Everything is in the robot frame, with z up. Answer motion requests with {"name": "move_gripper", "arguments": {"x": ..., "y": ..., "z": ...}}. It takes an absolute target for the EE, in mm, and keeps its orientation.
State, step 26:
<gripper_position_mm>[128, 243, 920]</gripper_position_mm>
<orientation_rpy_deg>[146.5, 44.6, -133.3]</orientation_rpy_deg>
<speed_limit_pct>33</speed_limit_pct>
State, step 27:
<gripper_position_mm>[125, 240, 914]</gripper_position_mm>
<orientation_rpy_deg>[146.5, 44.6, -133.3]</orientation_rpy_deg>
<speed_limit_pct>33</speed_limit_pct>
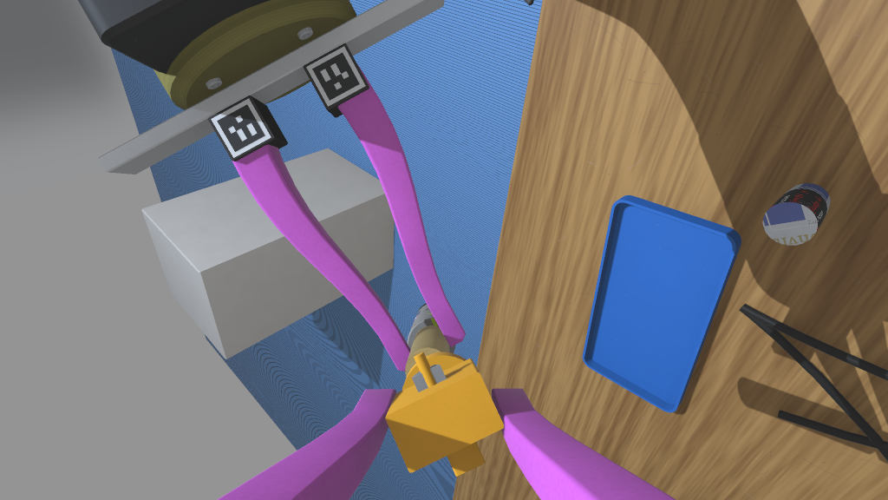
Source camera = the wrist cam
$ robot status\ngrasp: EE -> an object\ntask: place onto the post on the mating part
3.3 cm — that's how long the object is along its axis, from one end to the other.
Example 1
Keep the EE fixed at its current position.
{"name": "move_gripper", "arguments": {"x": 125, "y": 240, "z": 914}}
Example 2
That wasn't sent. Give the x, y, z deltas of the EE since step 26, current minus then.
[-3, -3, -6]
